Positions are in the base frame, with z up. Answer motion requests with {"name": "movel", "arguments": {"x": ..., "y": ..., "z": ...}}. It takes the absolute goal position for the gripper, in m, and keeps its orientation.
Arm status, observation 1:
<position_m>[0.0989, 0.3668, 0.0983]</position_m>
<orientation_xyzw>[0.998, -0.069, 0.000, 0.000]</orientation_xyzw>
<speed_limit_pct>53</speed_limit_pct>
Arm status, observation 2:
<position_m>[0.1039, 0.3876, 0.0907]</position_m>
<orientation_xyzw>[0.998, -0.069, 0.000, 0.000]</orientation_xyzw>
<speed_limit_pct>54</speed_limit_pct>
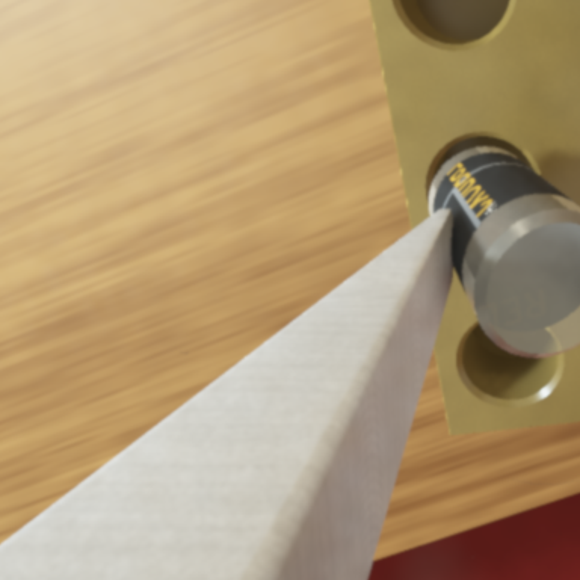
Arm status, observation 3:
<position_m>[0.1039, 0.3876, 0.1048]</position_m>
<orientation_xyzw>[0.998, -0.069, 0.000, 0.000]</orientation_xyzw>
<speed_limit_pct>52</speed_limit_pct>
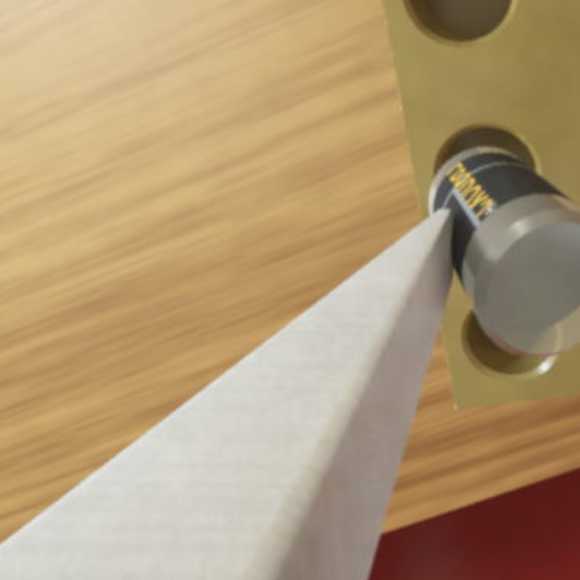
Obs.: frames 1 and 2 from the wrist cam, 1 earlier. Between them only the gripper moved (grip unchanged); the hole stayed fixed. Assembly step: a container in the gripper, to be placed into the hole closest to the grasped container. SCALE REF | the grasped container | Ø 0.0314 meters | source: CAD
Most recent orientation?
[0.998, -0.069, 0.000, 0.000]
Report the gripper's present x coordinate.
0.1039 m
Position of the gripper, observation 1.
[0.0989, 0.3668, 0.0983]
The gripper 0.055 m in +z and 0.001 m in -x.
{"name": "movel", "arguments": {"x": 0.1029, "y": 0.3876, "z": 0.1598}}
